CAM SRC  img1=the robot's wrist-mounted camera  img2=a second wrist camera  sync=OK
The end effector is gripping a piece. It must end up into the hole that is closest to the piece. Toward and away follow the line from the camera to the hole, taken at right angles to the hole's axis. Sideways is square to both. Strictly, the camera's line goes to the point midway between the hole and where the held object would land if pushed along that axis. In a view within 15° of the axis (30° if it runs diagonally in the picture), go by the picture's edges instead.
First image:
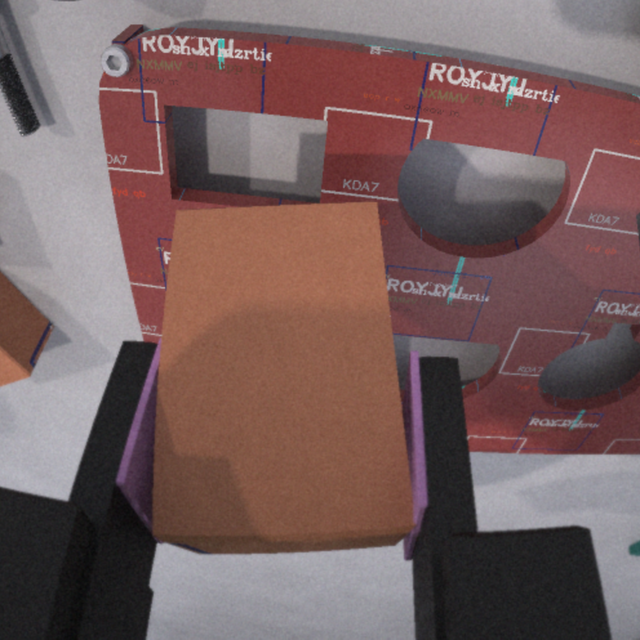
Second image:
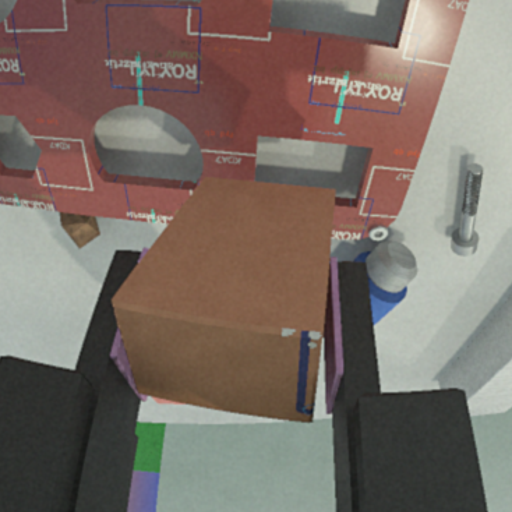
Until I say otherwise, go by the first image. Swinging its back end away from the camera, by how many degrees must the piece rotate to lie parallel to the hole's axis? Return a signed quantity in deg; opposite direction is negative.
-12.2
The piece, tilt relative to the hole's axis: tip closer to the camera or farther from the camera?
closer
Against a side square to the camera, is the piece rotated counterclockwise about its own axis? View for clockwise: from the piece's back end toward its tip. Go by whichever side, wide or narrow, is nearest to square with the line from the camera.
yes
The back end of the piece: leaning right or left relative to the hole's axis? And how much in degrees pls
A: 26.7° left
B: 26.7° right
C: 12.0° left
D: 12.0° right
D
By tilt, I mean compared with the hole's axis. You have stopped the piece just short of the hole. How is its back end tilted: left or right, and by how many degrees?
Right, 12.0°
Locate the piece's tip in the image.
[280, 242]
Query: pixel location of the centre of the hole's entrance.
[243, 162]
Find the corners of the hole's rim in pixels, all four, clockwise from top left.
[163, 105], [327, 120], [318, 216], [171, 199]
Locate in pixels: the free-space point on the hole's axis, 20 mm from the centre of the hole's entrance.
[219, 220]
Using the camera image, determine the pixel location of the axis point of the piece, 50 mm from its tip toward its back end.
[289, 538]
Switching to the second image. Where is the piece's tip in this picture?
[268, 222]
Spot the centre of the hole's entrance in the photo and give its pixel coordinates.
[310, 174]
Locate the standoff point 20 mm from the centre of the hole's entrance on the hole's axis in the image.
[312, 220]
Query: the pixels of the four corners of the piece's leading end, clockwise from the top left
[209, 178], [332, 190], [325, 262], [212, 249]
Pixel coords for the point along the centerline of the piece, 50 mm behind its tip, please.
[216, 367]
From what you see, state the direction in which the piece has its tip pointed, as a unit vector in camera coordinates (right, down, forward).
[0.07, -0.39, 0.92]
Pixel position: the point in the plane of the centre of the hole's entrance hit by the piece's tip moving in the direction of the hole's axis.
[272, 168]
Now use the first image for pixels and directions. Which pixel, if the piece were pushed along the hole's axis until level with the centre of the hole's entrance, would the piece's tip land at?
[298, 171]
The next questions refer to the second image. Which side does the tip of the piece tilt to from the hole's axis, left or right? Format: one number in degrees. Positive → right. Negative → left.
7.2
